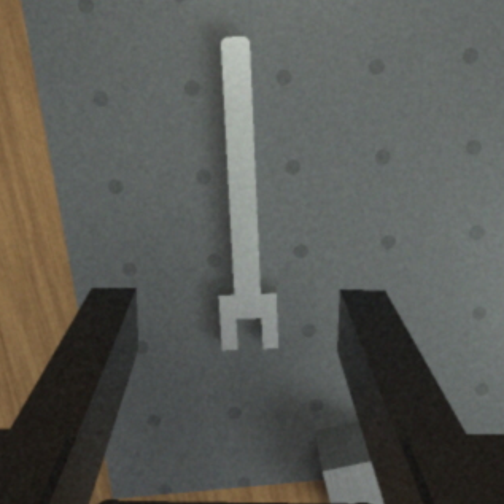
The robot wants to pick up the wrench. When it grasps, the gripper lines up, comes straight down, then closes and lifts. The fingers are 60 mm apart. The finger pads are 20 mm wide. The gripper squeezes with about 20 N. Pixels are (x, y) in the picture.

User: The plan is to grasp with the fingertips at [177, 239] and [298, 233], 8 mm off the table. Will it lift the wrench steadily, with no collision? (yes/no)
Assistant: no
